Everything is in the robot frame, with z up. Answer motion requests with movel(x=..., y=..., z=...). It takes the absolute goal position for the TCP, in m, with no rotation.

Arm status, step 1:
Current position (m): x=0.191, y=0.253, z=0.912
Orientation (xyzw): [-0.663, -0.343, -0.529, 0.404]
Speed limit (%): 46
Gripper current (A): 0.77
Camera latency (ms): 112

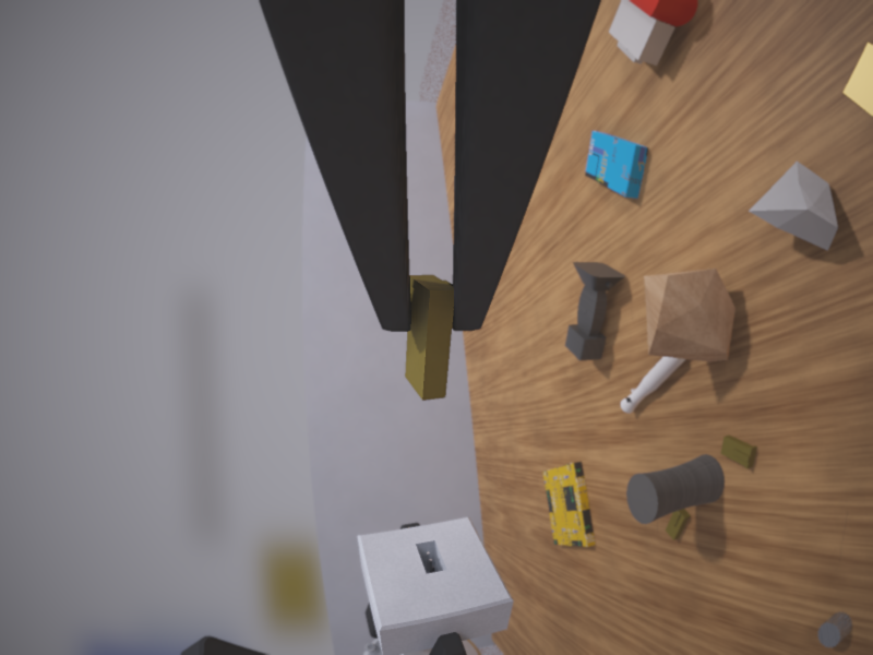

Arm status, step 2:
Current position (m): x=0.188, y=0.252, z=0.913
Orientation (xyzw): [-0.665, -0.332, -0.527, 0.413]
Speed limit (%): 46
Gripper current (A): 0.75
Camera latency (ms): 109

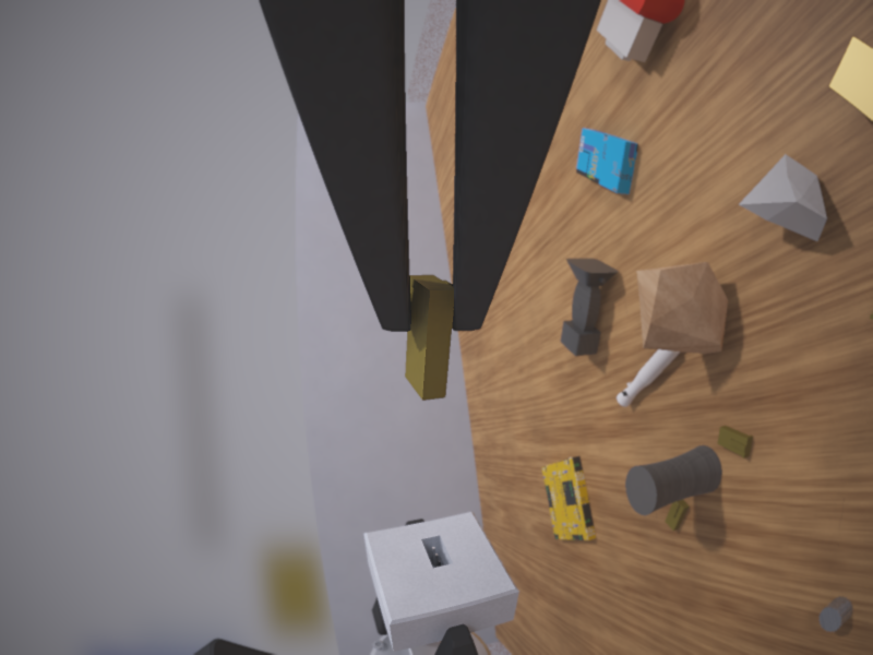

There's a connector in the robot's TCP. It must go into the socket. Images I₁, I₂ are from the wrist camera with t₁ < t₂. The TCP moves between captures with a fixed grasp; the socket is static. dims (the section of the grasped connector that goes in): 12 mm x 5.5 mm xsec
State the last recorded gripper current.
0.75 A
